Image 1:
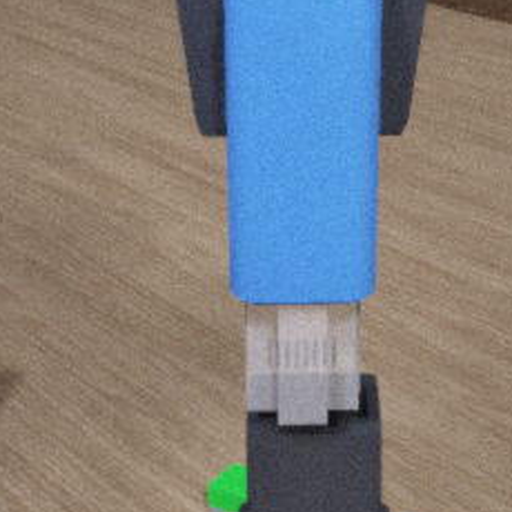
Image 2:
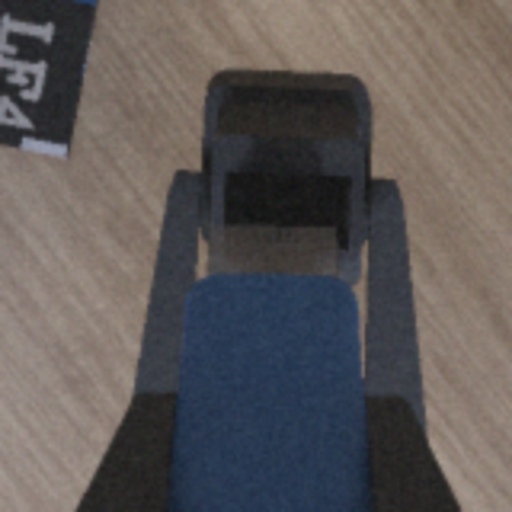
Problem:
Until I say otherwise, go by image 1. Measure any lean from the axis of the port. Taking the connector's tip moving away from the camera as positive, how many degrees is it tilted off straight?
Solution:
11°
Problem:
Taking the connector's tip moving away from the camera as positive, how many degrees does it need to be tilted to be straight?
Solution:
-11°
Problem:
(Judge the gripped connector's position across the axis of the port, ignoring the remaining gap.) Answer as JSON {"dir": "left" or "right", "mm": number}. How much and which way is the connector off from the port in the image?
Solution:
{"dir": "left", "mm": 1.2}
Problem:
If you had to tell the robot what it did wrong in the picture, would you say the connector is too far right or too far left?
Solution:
I'd say it's too far left.
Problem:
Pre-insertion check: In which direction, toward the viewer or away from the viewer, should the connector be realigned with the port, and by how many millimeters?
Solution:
Away from the viewer, 3.6 mm
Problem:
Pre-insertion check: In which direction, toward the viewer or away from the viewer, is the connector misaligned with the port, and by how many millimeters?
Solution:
Toward the viewer, 3.6 mm
